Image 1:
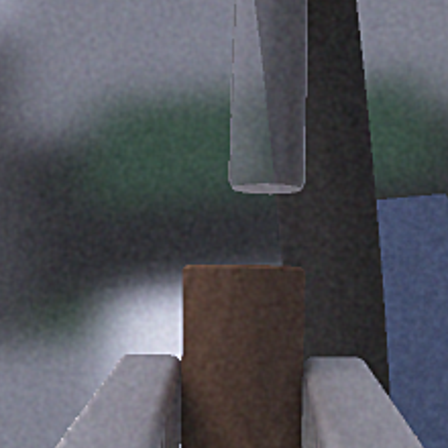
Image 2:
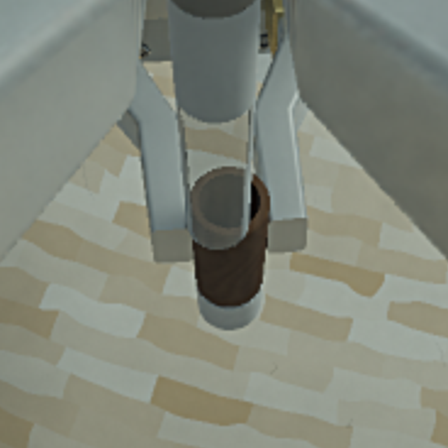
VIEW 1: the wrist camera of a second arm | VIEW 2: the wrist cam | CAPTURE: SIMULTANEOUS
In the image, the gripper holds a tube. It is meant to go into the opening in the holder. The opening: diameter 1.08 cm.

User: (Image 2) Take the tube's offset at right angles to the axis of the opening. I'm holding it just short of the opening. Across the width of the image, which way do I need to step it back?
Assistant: To the right.
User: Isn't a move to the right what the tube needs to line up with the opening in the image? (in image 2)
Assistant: Yes
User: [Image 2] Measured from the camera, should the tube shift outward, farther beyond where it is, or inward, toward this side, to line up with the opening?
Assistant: Outward
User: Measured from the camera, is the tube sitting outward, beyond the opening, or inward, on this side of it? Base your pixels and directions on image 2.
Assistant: Inward
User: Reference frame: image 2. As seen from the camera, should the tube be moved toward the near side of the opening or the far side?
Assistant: far
